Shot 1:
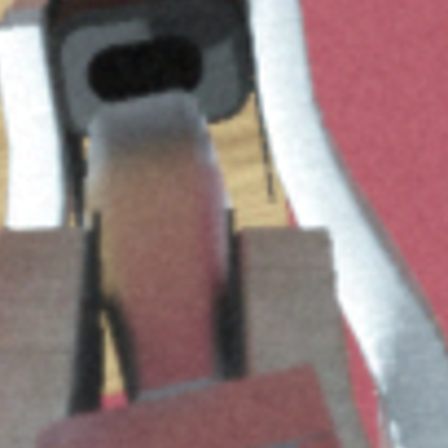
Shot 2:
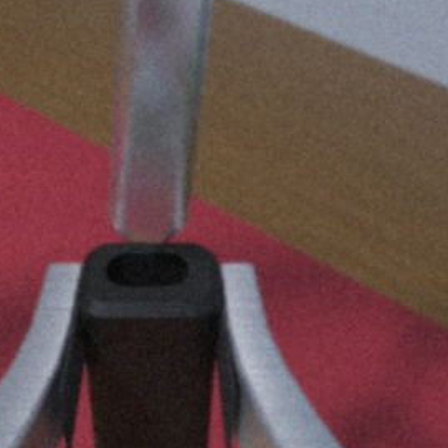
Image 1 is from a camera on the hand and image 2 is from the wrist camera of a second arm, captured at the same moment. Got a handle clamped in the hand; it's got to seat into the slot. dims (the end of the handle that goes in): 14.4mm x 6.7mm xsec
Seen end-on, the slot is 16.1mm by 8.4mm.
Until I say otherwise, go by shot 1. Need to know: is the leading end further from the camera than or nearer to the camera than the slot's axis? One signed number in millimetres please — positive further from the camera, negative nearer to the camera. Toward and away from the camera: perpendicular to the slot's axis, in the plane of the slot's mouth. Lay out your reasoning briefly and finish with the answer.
Shot 1: leading end at [146, 117], slot at [146, 70]
Shot 2: leading end at [146, 235], slot at [147, 269]
Let g be the gap along the axis, d the offset away from shot 1's camera, and s the offset to the right in shot 1
s ≈ 0.5 mm
In shot 1 it looks 5.7 mm out along the axis: 0.36 g + 0.93 d = 5.7
In shot 2 it looks 5.6 mm out along the axis: 0.68 g - 0.7 d - 0.19 s = 5.6
Solving: g = 10.5 mm, d = 2.1 mm
So: 2.1
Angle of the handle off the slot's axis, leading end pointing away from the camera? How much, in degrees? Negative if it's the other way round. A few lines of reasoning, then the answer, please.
If it were straight, the handle would be seen about 23° from end-on
It's seen about 13° from end-on
Its tail end leans 23 - 13 = 10° nearer to the camera, so its leading end points further from the camera
So: 10
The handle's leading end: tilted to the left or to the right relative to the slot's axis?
left
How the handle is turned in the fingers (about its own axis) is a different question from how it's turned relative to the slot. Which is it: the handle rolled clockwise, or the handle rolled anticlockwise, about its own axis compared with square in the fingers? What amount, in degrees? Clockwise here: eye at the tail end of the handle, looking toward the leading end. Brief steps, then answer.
Across its leading end, its midline runs from [113, 124] to [179, 110]
Square in the fingers, that would run from [112, 118] to [180, 117]
So it's rolled about 11° anticlockwise
So: anticlockwise, 11 deg
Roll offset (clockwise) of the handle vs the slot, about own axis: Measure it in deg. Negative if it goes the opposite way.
-2
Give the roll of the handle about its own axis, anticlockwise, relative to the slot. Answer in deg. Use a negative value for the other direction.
2
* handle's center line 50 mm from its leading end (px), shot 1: [160, 241]
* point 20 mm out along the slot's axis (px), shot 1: [141, 132]
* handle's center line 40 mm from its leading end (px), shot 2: [165, 14]
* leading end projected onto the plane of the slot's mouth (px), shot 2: [147, 277]
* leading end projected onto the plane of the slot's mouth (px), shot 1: [148, 85]
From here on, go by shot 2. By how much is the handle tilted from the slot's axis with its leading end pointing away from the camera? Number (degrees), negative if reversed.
-10
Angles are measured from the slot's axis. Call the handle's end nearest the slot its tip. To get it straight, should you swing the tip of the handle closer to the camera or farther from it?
farther
